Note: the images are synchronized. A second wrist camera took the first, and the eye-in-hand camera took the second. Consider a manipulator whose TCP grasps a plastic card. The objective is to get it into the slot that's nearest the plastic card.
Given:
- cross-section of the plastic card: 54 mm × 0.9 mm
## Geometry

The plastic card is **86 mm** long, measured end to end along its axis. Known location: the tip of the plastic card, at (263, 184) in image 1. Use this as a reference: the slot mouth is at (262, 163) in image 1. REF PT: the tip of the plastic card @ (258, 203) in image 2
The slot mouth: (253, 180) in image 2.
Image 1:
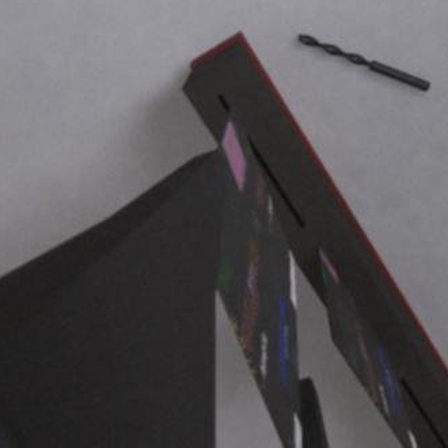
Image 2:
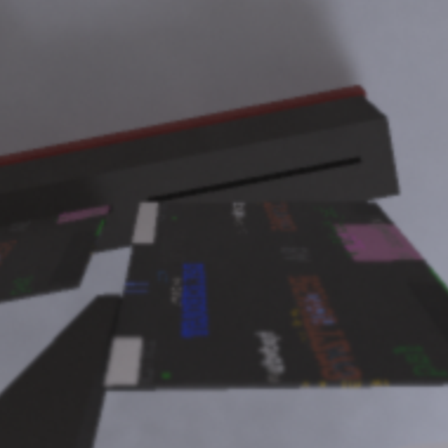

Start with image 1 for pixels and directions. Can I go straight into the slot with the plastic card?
No. Turn the plastic card 11° anticlockwise, as seen from its tail end. Then slide it straight in.
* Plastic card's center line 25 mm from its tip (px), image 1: (261, 218)
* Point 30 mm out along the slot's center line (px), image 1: (262, 199)
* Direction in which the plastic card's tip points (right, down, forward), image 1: [0.03, -0.27, 0.96]
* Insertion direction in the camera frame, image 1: [0.00, -0.29, 0.96]
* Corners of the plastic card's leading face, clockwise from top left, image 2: (146, 202), (369, 200), (369, 204), (146, 206)
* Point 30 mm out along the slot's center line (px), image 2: (260, 216)
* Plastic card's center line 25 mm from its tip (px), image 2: (269, 237)
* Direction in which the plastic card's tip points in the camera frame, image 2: [-0.03, -0.17, 0.99]
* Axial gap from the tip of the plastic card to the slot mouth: 1.93 cm
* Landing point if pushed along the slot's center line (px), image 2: (254, 181)
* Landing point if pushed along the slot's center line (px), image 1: (263, 163)
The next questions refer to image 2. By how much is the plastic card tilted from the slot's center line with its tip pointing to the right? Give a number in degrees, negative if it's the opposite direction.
-2
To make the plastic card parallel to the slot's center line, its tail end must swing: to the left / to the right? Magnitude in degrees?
Left, 2°
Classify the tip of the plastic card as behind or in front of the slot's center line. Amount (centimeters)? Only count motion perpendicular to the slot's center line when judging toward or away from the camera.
Behind, 0.04 cm
